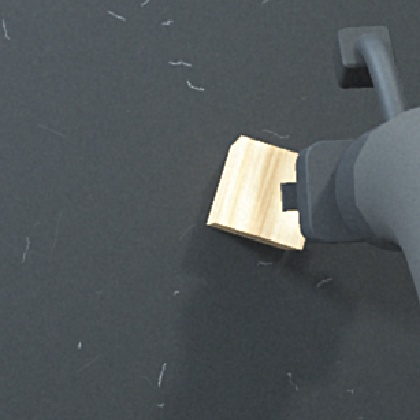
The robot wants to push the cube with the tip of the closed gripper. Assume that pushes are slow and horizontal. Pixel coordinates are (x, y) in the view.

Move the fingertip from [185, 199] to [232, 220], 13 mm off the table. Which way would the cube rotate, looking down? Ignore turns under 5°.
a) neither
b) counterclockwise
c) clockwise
b
